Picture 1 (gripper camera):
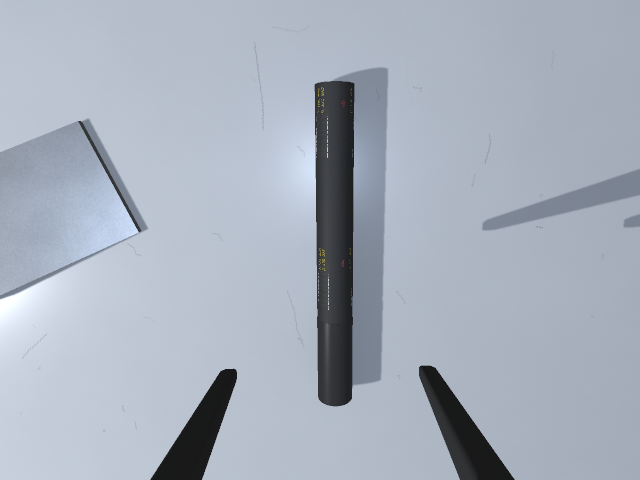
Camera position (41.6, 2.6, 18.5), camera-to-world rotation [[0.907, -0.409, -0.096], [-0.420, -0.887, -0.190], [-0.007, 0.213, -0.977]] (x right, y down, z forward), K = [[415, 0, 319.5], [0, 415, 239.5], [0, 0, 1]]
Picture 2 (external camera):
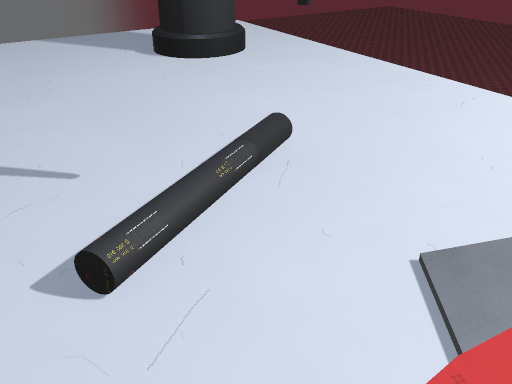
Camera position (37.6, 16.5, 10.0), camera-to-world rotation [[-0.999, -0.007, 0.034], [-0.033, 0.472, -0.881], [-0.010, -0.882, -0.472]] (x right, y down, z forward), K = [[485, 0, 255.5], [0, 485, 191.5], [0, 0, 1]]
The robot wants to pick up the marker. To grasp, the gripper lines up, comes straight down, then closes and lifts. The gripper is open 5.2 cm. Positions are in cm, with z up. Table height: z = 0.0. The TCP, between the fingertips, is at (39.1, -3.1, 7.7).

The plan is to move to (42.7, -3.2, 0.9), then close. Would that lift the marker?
No.

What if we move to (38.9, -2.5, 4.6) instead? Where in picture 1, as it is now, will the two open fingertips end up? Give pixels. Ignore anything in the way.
(242, 315) and (387, 312)
